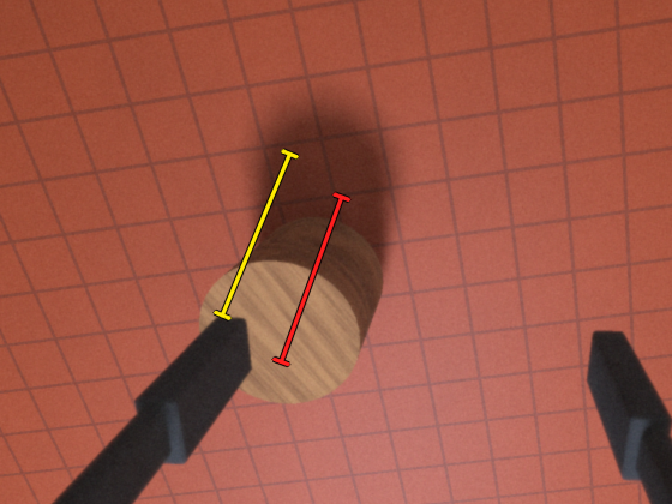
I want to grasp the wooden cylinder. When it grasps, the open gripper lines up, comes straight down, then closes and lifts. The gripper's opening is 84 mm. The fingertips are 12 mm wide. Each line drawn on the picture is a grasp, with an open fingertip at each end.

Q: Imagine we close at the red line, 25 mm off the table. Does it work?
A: Yes
